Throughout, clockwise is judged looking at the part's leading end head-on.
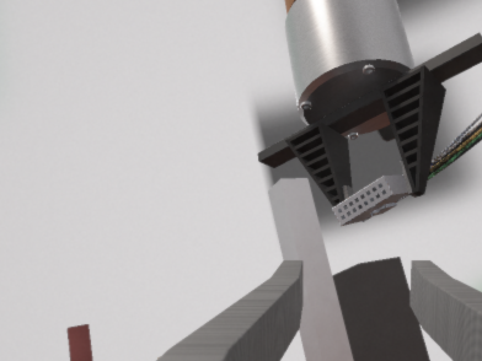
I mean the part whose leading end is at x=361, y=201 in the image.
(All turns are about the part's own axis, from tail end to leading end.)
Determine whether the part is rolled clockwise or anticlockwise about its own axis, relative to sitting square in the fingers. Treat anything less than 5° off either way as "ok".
Anticlockwise
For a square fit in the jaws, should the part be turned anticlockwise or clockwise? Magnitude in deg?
8.5° clockwise
